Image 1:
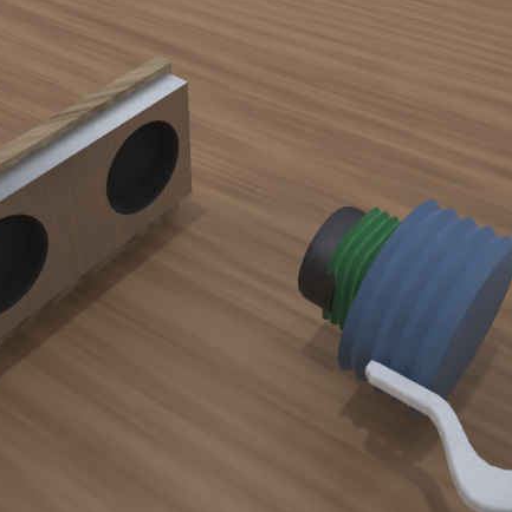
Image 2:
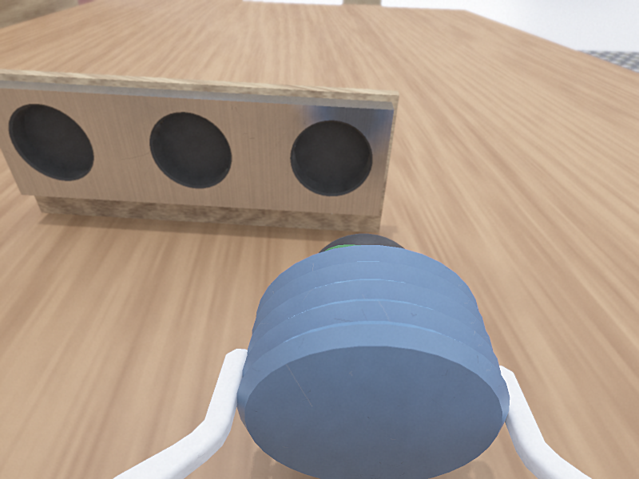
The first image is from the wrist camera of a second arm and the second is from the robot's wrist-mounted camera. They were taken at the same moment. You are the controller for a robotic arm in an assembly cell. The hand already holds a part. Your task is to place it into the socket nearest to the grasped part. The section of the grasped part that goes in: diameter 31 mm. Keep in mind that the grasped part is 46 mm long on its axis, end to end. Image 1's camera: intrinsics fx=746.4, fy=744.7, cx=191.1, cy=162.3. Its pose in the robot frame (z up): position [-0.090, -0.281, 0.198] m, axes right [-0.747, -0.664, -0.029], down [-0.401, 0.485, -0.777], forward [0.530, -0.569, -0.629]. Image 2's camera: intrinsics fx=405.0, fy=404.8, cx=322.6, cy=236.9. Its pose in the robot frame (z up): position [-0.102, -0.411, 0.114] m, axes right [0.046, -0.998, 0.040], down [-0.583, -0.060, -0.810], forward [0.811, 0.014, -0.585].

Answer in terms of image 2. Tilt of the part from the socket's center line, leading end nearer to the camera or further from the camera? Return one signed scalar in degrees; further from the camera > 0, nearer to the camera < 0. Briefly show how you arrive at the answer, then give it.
Leading end at (362, 274)
30 mm back along its center line: (366, 360)
If it were straight, that would be at (366, 360)
The difference has a component of 0.3 px further from the camera
At about 2.75 px/mm, that's 0.3 / 2.75 = 0.1 mm
Its back end leans asin(0.1 / 30) = 0° that way
Answer: 0
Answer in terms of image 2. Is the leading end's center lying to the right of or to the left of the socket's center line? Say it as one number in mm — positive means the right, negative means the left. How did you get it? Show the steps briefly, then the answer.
Leading end at (362, 274), socket at (331, 160)
Gap along the axis ≈ 64.6 mm
Pushed straight in, it lands at (357, 173)
Its miss has a component of 26.3 px to the right
Scale that way ≈ 2.4 px/mm
Offset = 26.3 / 2.4 = 11.0 mm
Answer: 11.0
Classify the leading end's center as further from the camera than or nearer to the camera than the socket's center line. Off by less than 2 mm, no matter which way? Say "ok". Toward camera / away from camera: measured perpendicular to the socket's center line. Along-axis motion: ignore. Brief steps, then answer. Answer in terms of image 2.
Image 2: leading end at (362, 274), socket at (331, 160)
Image 1: leading end at (326, 250), socket at (144, 168)
Let g be the gap along the axis, d the offset away from image 2's camera, and s the offset to the right in image 2
s ≈ 10.9 mm
In image 2 it looks 31.9 mm out along the axis: 0.42 g + 0.9 d - 0.07 s = 31.9
In image 1 it looks 59.4 mm out along the axis: 0.82 g + 0.46 d + 0.34 s = 59.4
Solving: g = 64.4 mm, d = 6.2 mm
Answer: further
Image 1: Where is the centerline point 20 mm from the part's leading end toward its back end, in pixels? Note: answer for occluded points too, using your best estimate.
(386, 283)
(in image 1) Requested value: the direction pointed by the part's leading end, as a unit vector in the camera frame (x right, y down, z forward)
[-0.75, -0.40, 0.53]
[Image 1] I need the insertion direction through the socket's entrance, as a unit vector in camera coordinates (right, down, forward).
[-0.75, -0.40, 0.53]
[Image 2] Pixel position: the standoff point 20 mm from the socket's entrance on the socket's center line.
(329, 183)
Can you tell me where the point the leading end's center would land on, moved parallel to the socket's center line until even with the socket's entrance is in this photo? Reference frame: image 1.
(168, 163)
